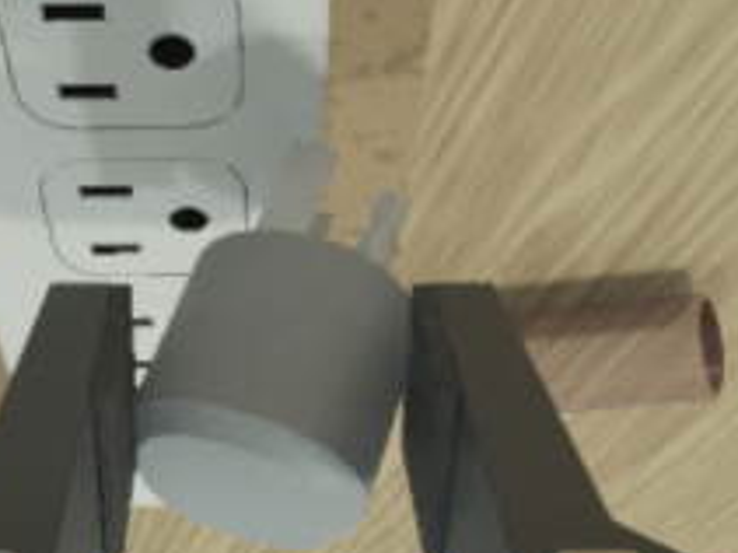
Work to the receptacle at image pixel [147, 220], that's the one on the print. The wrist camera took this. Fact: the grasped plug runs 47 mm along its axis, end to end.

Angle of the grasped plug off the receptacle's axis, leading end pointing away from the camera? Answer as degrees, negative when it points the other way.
-1

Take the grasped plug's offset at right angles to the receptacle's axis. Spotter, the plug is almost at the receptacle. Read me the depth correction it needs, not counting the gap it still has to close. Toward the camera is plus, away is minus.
-12 mm

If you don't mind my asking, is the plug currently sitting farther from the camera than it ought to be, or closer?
closer

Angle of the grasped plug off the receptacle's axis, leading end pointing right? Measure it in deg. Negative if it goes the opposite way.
19

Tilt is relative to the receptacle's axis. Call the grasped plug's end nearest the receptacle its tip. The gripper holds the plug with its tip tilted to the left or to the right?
The tip is tilted to the right.

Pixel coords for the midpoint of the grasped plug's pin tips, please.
(351, 189)

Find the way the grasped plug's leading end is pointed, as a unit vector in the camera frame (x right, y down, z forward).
[0.32, -0.79, 0.53]

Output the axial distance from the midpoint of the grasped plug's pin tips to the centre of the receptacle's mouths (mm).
4 mm

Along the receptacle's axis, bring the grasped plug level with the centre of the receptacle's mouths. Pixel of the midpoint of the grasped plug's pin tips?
(349, 164)

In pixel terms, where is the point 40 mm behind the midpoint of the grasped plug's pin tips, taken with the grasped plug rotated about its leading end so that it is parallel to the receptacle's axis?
(369, 458)

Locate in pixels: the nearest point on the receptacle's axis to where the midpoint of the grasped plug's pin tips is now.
(145, 244)
